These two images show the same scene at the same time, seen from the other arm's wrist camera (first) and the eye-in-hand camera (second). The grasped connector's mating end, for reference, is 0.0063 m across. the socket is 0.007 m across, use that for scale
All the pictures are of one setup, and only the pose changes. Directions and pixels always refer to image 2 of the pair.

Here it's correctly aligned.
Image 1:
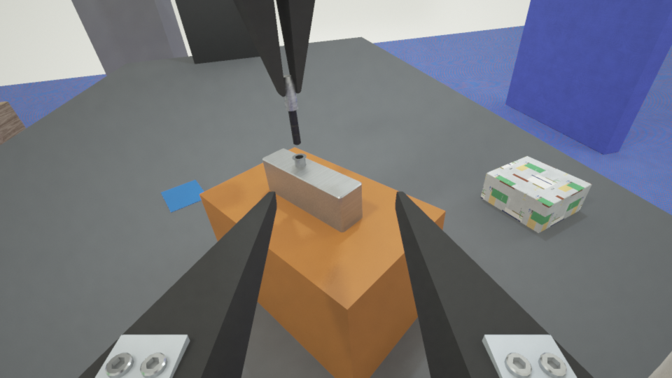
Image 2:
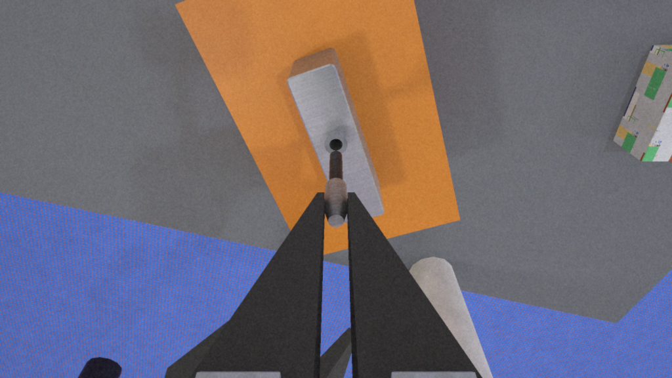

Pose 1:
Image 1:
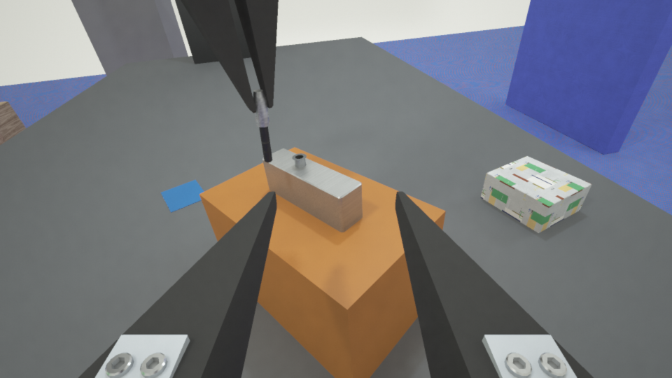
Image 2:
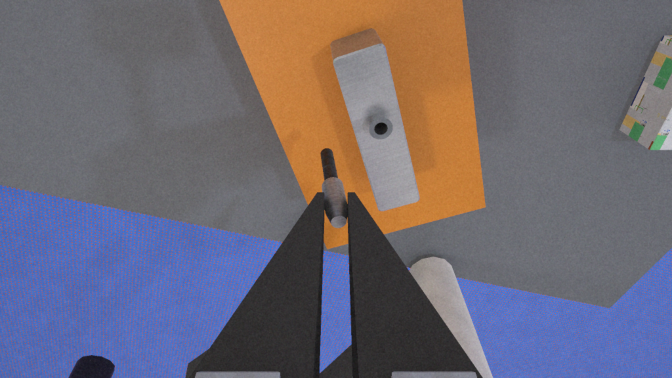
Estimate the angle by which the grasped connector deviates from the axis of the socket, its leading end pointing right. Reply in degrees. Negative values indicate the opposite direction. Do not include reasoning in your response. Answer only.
-3

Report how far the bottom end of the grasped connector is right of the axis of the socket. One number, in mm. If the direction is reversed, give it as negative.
-29.6
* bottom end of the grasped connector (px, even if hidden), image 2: (326, 152)

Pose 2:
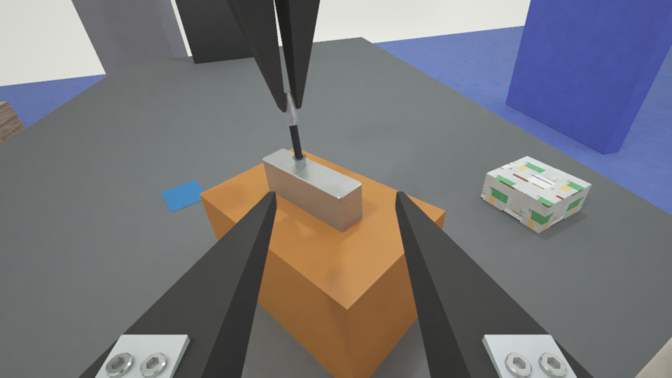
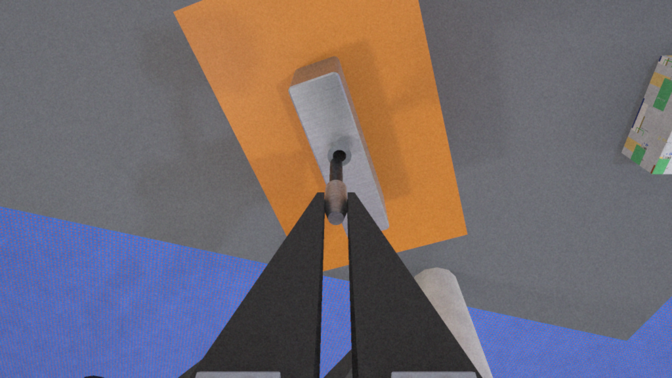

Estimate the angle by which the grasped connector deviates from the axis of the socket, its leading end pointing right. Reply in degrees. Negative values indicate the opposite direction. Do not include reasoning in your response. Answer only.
0

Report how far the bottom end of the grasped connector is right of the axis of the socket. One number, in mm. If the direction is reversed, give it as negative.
-1.6
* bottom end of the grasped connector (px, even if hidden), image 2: (336, 162)

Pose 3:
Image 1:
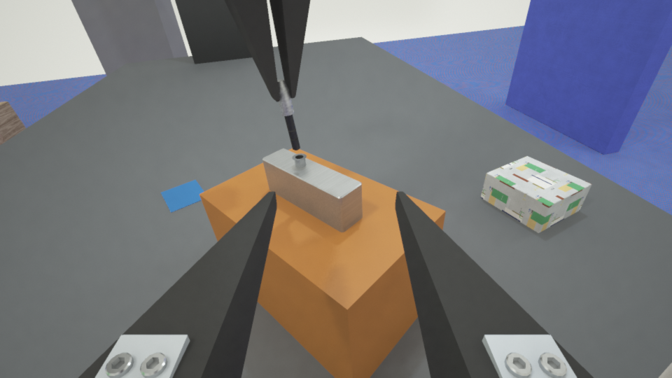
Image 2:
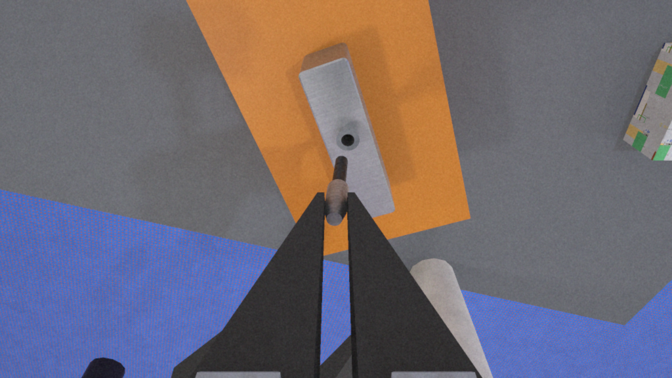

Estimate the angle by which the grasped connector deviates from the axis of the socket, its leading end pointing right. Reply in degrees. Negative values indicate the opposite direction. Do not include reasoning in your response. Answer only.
+3

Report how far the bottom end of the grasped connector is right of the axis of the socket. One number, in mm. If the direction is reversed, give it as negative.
-3.5
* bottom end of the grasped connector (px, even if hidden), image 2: (341, 160)

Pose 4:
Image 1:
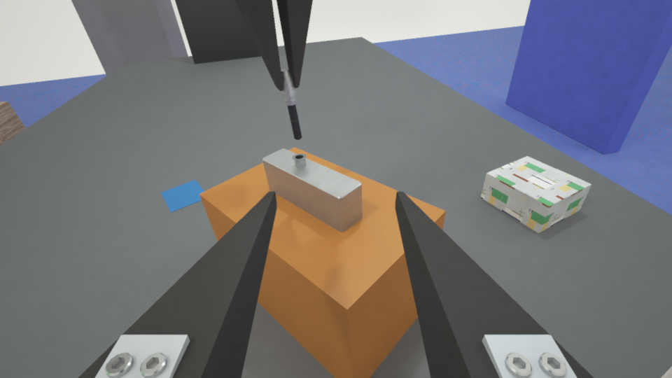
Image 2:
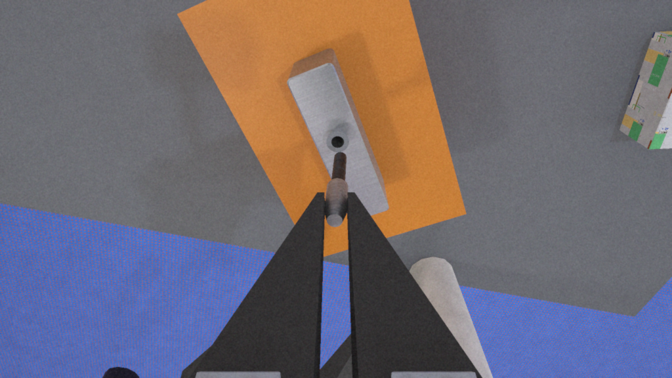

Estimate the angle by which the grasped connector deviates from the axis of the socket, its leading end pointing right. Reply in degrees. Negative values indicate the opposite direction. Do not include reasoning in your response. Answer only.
+3

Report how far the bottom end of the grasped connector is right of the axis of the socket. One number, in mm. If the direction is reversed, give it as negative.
+1.4
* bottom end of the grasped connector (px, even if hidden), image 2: (340, 156)
